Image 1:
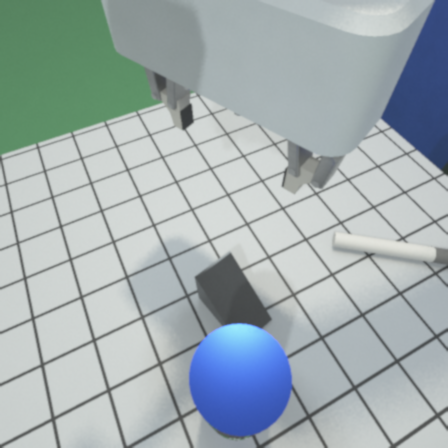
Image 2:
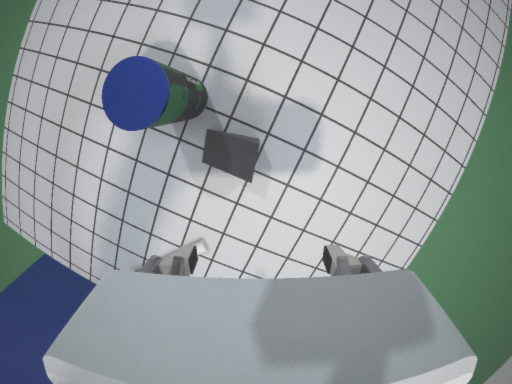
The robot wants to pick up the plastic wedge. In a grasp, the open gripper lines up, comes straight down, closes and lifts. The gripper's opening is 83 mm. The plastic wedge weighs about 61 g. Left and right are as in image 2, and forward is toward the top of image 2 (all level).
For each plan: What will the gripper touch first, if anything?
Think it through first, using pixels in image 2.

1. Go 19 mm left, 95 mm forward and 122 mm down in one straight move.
Path of the gripper's tip: [260, 253] to [241, 104]
Height above the table: 156 mm to 35 mm
After 99 mm, the body of the gripper hits the can at [146, 126].
Answer: The can
